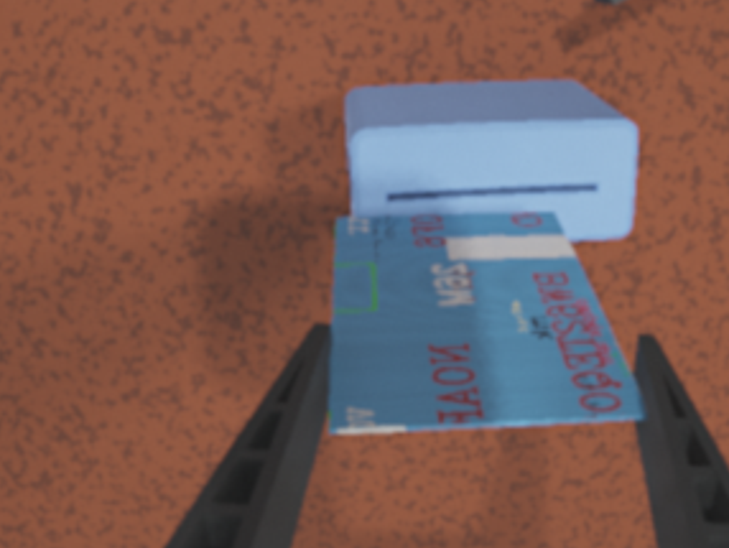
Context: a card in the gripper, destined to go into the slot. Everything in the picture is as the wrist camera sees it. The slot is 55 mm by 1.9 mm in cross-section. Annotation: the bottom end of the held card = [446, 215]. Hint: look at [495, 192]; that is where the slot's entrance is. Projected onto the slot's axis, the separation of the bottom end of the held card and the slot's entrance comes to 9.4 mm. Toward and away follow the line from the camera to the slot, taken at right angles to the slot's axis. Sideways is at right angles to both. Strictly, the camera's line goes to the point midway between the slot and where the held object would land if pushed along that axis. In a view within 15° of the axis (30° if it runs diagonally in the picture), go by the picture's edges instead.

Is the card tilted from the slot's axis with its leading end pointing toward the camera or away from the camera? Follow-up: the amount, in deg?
toward, 3°

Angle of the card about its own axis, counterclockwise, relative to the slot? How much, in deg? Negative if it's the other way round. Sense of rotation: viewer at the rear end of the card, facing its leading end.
-1

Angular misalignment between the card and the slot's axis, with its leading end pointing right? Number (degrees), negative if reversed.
4

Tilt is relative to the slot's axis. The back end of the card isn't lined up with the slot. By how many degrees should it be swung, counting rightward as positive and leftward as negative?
+4°

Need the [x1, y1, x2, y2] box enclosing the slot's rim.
[389, 185, 596, 201]

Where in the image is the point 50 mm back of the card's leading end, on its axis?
[469, 316]

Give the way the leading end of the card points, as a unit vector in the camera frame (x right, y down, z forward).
[-0.08, -0.55, 0.83]

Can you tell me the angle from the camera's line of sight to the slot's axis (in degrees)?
21°

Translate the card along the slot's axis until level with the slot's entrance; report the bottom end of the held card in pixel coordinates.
[441, 203]
